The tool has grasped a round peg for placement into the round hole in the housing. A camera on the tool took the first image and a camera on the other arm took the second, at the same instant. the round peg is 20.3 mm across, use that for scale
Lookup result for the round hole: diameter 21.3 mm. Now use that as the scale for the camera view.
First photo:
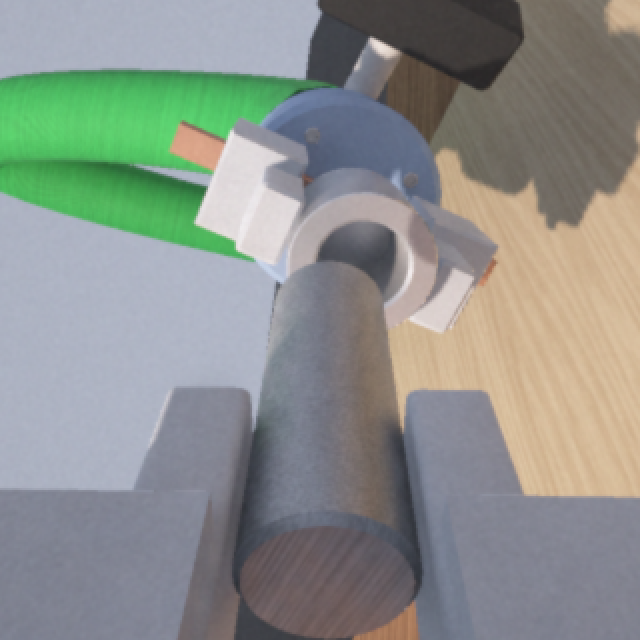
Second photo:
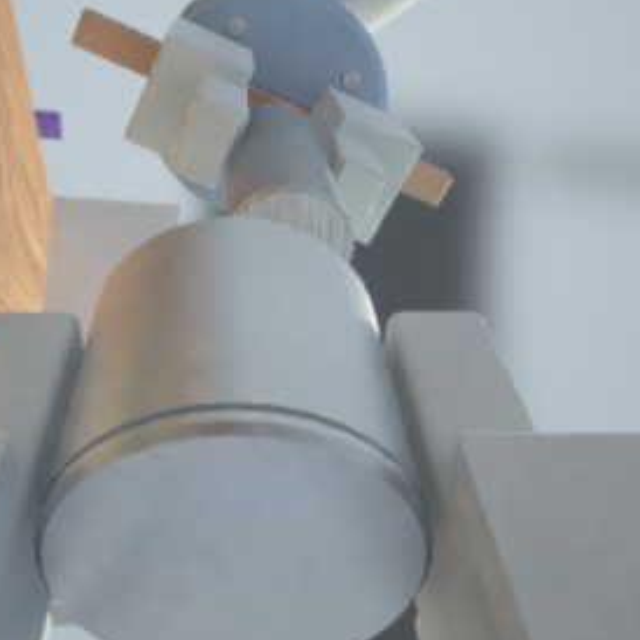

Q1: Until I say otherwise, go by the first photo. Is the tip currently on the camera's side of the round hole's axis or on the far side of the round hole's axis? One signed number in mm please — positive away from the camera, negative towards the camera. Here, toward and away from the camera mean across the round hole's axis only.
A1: -3
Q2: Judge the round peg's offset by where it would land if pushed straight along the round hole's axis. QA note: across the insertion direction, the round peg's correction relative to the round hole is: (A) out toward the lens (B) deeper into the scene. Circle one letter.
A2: B
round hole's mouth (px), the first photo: [362, 267]
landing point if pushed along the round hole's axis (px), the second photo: [303, 353]
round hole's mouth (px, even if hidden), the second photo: [233, 334]
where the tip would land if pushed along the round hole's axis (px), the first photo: [322, 264]
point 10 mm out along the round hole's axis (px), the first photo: [368, 283]
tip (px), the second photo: [289, 247]
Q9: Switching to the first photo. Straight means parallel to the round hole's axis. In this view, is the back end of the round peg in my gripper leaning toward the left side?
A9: Yes
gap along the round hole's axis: 24 mm
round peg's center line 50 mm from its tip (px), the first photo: [327, 531]
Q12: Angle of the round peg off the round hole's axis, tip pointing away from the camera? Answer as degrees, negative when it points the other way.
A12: -7
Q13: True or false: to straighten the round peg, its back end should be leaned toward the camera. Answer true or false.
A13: true
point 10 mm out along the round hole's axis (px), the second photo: [233, 286]
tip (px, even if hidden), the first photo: [329, 307]
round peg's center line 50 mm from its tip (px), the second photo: [274, 152]
